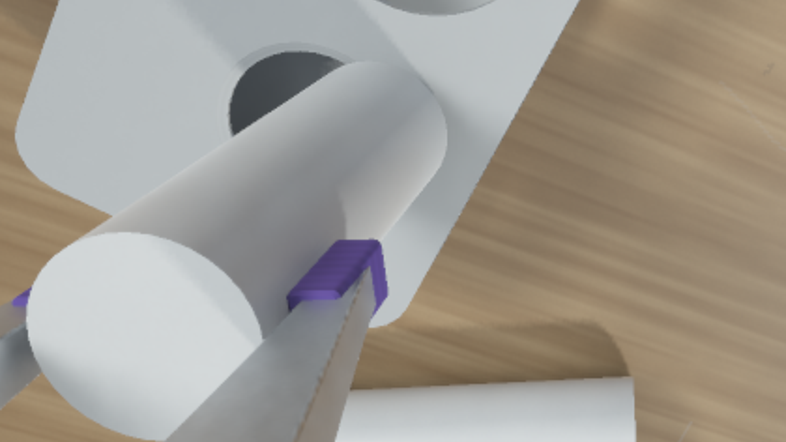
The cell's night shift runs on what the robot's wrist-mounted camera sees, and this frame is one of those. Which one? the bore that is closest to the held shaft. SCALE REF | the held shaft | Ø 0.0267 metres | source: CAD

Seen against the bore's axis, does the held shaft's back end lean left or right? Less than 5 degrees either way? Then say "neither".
neither

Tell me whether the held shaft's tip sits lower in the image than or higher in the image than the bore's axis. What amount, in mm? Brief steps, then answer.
Tip at (376, 130), bore at (310, 132)
Gap along the axis ≈ 2.4 mm
Pushed straight in, it lands at (379, 126)
Its miss has a component of 5.3 px up in the image
Scale that way ≈ 4.95 px/mm
Offset = 5.3 / 4.95 = 1.1 mm
Answer: higher, 1.1 mm

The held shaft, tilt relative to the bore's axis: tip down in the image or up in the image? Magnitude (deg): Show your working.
Tip at (376, 130)
50 mm back along its center line: (278, 220)
If it were straight, that would be at (289, 256)
The difference has a component of 35.3 px up in the image
At about 6.08 px/mm, that's 35.3 / 6.08 = 5.8 mm
Its back end leans asin(5.8 / 50) = 7° that way, so its tip points down in the image
Answer: down, 7 degrees
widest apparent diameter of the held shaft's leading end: 147 px
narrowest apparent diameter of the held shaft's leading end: 130 px
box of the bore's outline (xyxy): [226, 53, 394, 205]
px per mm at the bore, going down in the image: 5.0
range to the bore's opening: 23.4 cm
